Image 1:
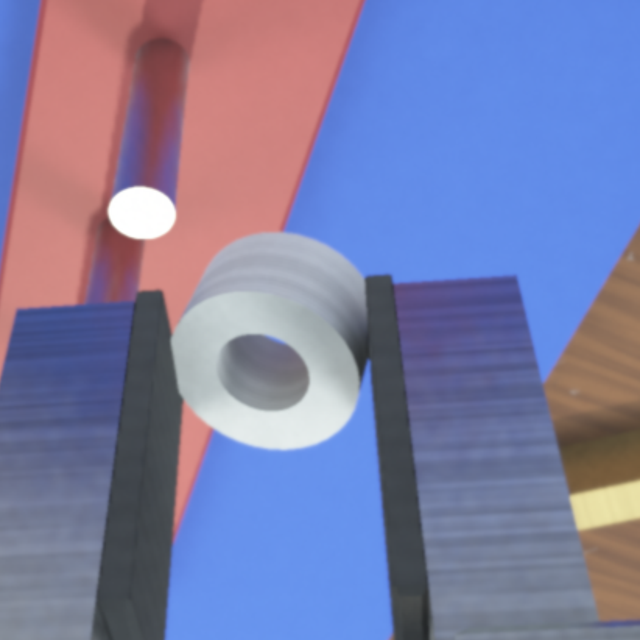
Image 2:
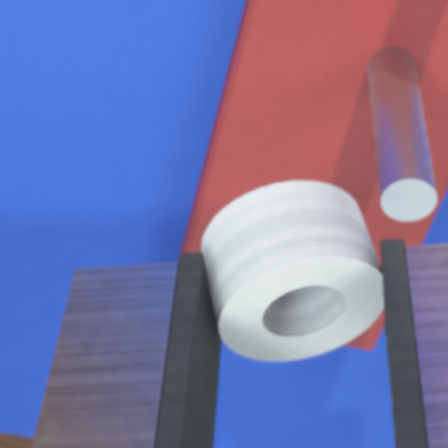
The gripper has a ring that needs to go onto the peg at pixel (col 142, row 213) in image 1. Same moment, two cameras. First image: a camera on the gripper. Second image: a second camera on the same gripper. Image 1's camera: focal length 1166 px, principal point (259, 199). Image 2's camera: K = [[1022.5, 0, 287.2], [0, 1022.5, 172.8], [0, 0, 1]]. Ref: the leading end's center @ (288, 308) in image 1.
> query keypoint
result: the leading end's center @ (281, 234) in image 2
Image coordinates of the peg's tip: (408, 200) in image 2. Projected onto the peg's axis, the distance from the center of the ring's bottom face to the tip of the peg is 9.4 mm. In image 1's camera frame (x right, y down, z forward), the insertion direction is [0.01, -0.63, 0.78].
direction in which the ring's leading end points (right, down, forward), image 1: [0.24, -0.49, 0.84]
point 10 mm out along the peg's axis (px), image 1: (132, 285)

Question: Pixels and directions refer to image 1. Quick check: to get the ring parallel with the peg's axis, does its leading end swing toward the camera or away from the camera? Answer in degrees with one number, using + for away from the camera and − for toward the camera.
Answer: -8

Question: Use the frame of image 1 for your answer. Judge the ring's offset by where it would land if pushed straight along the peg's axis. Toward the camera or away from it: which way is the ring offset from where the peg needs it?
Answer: Away

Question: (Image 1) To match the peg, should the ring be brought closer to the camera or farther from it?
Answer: Closer
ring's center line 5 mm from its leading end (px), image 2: (292, 273)

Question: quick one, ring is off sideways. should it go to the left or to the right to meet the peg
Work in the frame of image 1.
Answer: to the left

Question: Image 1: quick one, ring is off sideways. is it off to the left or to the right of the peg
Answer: to the right
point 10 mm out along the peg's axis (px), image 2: (417, 263)
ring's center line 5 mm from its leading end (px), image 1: (275, 340)
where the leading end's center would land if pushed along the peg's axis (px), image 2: (282, 176)
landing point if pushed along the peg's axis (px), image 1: (286, 240)
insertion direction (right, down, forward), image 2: [0.01, -0.63, 0.78]

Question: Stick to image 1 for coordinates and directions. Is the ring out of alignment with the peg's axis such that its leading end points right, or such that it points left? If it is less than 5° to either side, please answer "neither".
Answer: right

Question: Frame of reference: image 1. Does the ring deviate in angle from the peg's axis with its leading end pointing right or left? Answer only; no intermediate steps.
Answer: right
